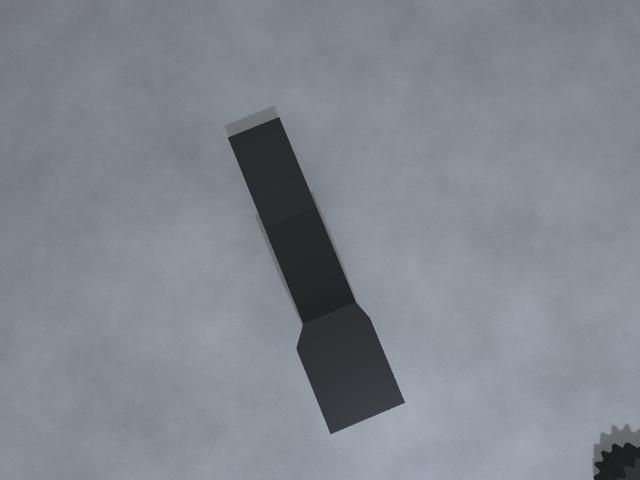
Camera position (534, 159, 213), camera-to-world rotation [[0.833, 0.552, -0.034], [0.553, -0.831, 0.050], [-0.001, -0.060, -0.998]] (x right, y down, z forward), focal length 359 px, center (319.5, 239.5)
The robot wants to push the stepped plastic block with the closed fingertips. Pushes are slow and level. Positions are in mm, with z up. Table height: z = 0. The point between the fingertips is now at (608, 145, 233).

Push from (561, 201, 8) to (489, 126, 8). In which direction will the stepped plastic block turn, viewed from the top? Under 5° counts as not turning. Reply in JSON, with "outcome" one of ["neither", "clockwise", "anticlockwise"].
{"outcome": "anticlockwise"}
